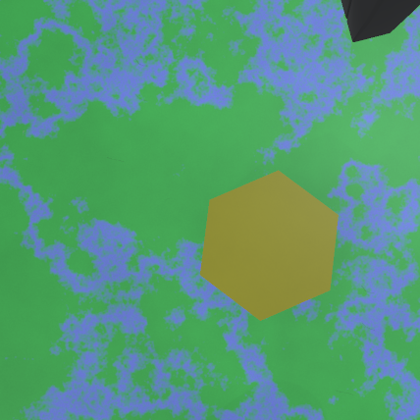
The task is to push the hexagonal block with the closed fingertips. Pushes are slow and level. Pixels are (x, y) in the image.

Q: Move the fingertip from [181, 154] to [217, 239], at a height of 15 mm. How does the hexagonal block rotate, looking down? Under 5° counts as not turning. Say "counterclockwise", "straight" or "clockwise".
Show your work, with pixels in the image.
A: In the image, it goes mostly down.
The center of mass is at [270, 242].
The push's line passes left of the center of mass.
Pushing down, left of the center of mass, turns it counterclockwise.
Answer: counterclockwise
